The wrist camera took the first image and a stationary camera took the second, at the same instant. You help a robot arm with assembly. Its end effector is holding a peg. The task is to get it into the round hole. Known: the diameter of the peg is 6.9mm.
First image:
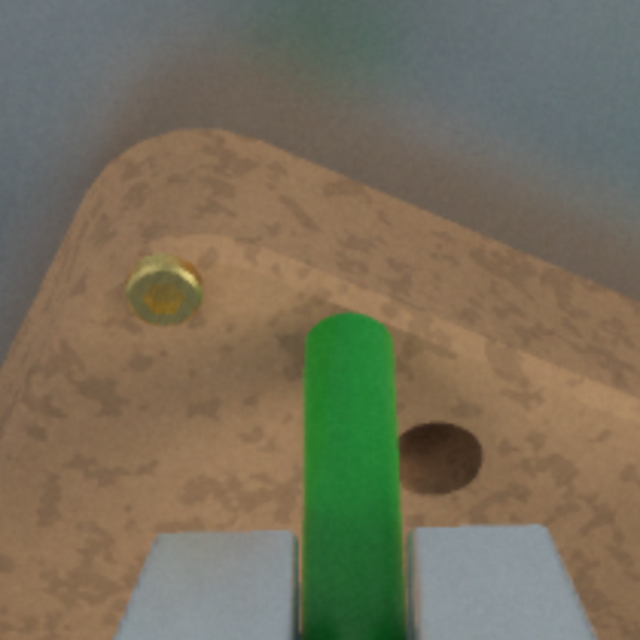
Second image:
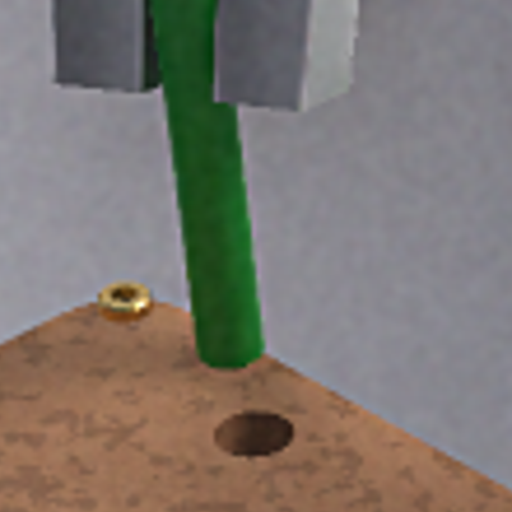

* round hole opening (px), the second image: (253, 434)
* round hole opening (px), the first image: (435, 459)
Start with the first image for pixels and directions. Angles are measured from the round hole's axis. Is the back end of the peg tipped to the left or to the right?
left
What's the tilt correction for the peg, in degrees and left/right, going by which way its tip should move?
2° left
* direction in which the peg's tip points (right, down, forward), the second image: [0.05, 0.81, 0.58]
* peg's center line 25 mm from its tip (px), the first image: (353, 575)
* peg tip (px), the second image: (231, 354)
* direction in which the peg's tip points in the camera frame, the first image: [-0.05, -0.66, 0.75]
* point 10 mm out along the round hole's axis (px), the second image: (248, 348)
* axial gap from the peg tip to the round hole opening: 0.3 mm
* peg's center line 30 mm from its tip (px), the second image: (199, 99)
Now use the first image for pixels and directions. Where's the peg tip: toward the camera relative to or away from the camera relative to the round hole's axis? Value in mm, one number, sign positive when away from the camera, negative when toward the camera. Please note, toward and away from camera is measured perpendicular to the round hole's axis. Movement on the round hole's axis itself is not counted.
-12.9
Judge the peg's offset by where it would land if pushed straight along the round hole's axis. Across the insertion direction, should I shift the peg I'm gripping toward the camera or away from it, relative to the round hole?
I should shift it away from the camera.
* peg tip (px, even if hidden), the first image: (348, 342)
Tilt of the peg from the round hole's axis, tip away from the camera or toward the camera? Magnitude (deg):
toward, 3°
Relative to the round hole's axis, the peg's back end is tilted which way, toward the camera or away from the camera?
away
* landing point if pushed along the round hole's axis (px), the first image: (348, 340)
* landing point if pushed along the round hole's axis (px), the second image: (231, 356)
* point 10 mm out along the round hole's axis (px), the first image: (444, 541)
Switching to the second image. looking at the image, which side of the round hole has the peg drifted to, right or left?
left
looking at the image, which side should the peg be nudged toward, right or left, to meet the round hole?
right
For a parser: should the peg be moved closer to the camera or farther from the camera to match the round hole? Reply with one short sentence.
It should be moved closer to the camera.
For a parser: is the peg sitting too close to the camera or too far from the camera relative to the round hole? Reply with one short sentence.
It is too far from the camera.
